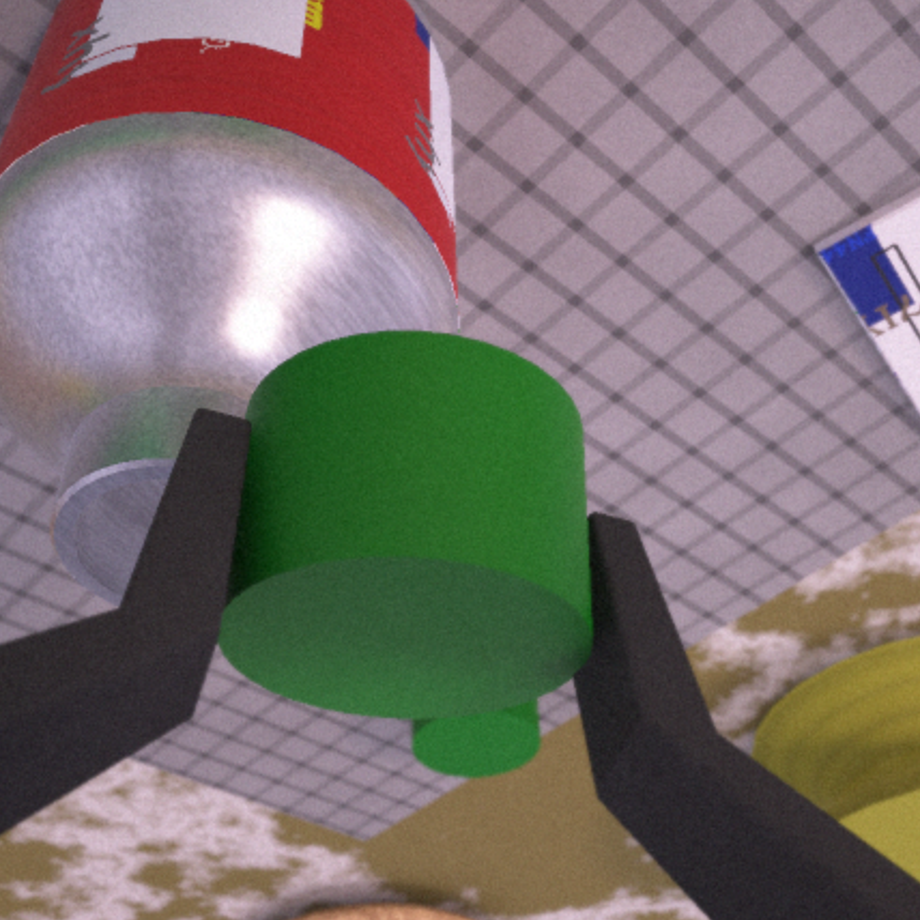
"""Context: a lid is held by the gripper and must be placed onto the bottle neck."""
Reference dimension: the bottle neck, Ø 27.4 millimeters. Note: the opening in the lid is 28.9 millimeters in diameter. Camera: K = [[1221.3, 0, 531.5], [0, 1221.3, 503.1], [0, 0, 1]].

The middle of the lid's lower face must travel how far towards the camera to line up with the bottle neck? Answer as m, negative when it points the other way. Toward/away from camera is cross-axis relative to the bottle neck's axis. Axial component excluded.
-0.0244
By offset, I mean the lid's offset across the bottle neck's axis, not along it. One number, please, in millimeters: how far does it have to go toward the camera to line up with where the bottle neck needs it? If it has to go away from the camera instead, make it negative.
-24.4 mm
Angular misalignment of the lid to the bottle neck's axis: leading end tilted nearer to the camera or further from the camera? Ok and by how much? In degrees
10° nearer
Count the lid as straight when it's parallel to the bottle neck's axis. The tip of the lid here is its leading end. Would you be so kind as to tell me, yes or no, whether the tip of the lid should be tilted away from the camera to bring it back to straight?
Yes
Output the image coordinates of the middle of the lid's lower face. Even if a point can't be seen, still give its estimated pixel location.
(416, 436)
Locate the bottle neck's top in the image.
(181, 549)
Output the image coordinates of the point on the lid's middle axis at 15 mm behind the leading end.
(409, 575)
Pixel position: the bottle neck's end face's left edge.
(54, 540)
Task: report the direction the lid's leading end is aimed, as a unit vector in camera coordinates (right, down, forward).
[-0.01, -0.85, 0.53]
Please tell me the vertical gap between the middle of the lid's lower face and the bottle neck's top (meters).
0.0038
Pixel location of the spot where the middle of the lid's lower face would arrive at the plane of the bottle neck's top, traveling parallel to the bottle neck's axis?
(416, 408)
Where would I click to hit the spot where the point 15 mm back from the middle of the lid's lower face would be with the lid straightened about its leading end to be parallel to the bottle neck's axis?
(416, 558)
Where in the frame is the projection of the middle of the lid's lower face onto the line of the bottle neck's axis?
(177, 577)
